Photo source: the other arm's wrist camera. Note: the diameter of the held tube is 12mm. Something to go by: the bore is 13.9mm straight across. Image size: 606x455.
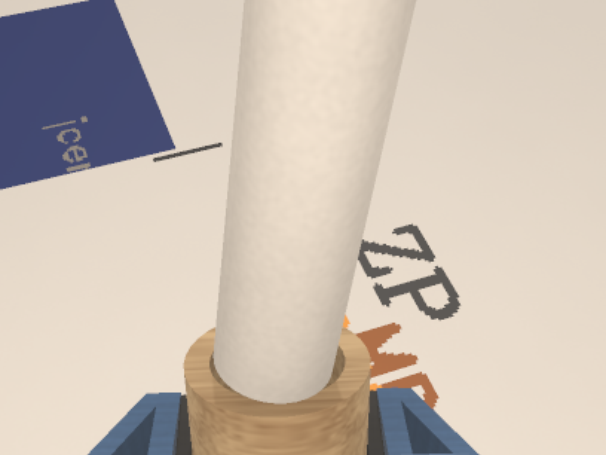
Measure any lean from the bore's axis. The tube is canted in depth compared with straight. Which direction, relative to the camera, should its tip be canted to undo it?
Toward the camera

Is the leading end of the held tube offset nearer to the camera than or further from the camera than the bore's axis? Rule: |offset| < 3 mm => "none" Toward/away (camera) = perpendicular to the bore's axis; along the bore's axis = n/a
none

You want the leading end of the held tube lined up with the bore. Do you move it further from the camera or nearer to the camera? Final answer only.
Further

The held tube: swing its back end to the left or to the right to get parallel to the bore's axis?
Left

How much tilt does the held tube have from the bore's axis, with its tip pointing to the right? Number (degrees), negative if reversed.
-8

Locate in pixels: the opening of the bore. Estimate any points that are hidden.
(277, 360)

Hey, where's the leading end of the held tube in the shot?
(273, 359)

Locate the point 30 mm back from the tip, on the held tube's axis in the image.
(318, 72)

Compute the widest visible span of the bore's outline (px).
135 px

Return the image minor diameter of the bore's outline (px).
75 px

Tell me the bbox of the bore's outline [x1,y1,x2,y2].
[209, 324, 345, 400]

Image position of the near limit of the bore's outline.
(278, 400)

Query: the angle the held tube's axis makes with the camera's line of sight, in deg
47°

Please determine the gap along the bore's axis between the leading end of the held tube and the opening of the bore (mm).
1 mm

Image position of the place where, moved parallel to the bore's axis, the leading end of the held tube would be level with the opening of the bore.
(273, 371)

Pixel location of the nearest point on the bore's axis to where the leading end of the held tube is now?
(277, 348)
